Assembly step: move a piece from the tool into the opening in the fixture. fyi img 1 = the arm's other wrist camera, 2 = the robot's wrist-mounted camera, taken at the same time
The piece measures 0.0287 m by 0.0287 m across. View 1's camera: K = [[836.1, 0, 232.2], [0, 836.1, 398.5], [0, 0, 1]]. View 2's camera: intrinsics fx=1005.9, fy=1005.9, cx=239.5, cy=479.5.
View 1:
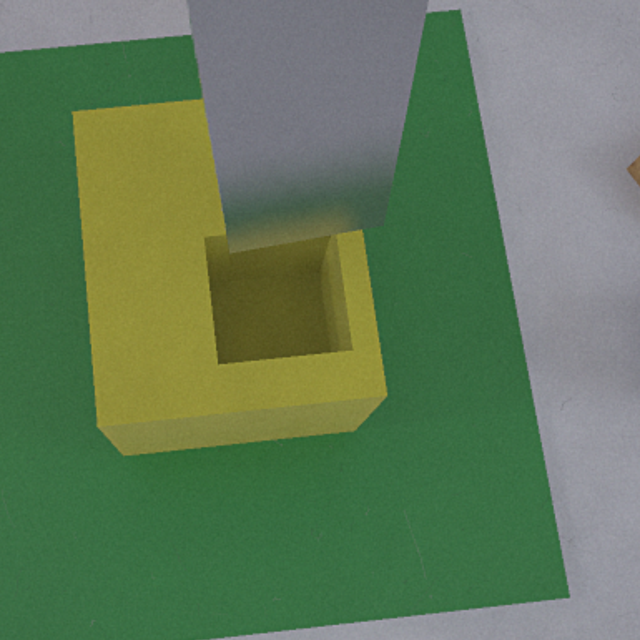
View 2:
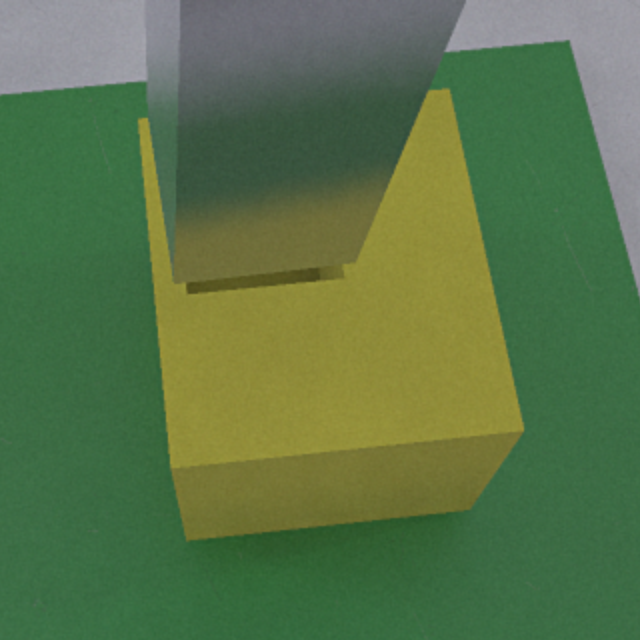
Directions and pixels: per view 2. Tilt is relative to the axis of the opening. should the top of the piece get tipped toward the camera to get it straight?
no
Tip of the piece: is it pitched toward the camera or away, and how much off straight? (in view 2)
Away, 6°
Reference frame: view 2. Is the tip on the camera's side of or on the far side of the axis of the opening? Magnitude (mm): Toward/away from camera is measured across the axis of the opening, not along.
Camera's side, 13.9 mm
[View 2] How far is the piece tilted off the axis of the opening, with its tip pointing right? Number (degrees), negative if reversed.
-5
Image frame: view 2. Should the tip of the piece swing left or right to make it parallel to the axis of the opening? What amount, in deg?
Right, 5°
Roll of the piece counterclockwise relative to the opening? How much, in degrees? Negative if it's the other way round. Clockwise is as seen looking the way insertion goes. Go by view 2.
3
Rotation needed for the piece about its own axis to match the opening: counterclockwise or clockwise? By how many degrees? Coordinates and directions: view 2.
Clockwise, 3°
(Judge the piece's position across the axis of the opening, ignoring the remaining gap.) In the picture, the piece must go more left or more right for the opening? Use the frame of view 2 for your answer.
More right
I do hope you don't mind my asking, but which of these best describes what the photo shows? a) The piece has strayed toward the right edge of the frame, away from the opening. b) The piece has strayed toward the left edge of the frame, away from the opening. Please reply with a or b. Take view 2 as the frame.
b
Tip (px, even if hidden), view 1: (292, 175)
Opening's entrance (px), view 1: (277, 292)
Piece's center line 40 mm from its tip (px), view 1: (291, 21)
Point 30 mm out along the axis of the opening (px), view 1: (287, 240)
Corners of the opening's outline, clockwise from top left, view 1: (203, 236), (334, 223), (353, 350), (218, 364)
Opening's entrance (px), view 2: (256, 218)
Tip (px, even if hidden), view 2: (250, 192)
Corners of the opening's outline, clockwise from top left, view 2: (172, 161), (323, 146), (344, 278), (186, 294)
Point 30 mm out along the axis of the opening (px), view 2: (258, 111)
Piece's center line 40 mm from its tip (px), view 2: (278, 23)
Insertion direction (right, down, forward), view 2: [0.01, 0.33, 0.94]
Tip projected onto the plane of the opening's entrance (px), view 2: (250, 283)
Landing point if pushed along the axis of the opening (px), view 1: (282, 233)
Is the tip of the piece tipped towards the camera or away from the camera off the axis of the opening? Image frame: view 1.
Towards
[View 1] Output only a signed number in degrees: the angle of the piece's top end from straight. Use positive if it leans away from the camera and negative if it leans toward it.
5
